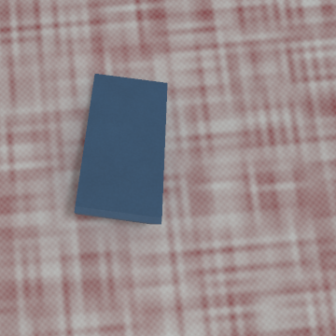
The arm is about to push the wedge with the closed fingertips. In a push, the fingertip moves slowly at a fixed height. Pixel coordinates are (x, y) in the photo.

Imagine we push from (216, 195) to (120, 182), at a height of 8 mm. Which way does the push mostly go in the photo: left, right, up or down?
left

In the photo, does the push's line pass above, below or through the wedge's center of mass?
Below it

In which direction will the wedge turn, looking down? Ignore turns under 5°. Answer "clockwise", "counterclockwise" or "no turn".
clockwise
